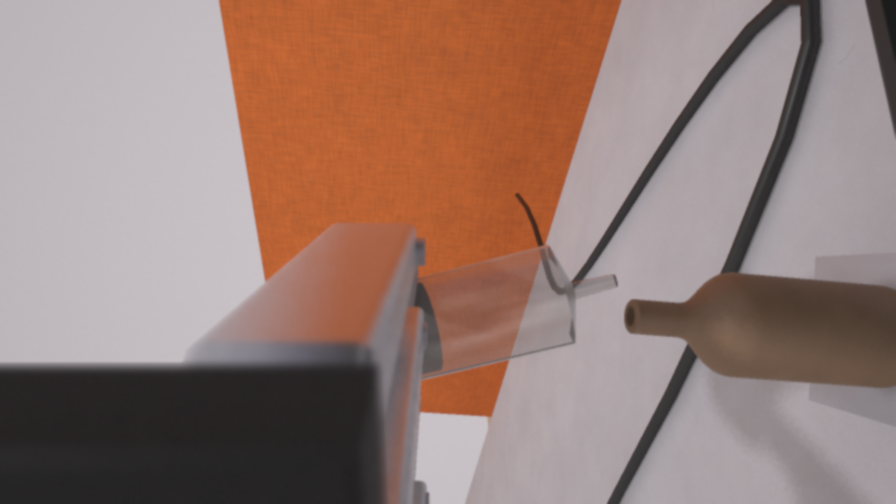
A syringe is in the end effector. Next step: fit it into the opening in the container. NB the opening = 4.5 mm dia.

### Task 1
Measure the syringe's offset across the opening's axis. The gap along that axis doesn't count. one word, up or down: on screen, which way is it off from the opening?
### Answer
up
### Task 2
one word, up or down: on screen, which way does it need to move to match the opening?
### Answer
down
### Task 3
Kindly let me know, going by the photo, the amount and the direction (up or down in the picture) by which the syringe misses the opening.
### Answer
Up, 8 mm
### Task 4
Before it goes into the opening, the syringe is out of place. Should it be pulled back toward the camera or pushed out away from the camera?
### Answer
Pulled back
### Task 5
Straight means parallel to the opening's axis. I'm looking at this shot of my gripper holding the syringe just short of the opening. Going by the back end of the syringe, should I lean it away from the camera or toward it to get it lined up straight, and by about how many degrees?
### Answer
Toward the camera, 11°
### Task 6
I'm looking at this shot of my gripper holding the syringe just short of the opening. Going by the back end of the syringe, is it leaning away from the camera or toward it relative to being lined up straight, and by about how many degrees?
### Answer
Away from the camera, 11°
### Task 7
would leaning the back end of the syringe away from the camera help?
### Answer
no
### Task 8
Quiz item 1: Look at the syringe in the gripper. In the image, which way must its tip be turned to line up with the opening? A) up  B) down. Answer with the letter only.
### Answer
B
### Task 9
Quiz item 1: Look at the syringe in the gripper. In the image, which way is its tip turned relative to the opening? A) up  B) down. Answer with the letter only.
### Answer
A
